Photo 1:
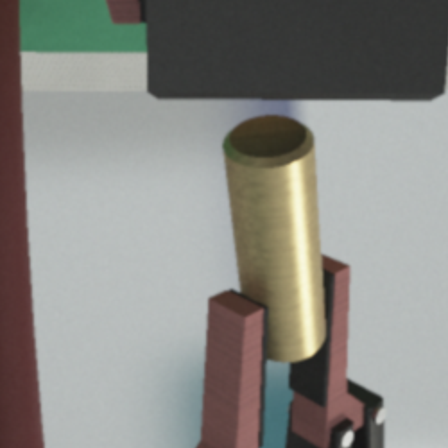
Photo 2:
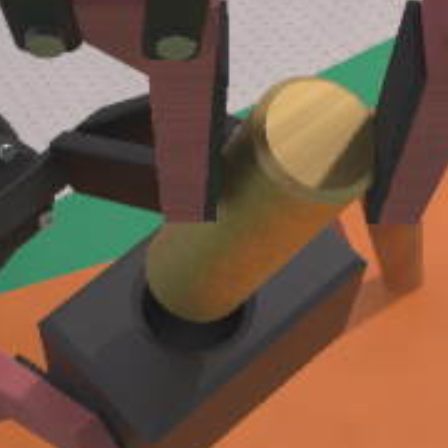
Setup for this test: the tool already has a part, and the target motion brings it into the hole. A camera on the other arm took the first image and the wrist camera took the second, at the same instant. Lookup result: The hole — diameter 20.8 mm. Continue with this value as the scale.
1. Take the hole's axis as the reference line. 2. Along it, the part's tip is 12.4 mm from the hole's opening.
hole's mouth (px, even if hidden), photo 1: (270, 80)
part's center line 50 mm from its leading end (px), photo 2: (293, 165)
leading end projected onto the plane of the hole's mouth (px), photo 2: (193, 300)
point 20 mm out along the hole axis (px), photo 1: (267, 168)
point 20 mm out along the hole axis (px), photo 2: (196, 253)
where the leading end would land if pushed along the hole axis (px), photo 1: (269, 80)
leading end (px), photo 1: (267, 135)
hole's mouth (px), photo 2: (193, 299)

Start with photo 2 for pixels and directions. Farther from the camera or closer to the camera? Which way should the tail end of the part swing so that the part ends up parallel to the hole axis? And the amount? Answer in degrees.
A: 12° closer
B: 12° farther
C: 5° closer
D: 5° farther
D

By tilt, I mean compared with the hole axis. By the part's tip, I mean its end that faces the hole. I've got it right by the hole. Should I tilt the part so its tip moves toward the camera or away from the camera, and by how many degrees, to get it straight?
Tip toward the camera, 5°
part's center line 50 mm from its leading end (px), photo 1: (282, 304)
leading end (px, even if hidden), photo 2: (194, 272)

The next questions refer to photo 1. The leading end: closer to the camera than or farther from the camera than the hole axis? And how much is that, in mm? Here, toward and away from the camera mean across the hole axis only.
0.0 mm

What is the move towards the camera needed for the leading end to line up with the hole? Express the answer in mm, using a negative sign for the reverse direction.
0.0
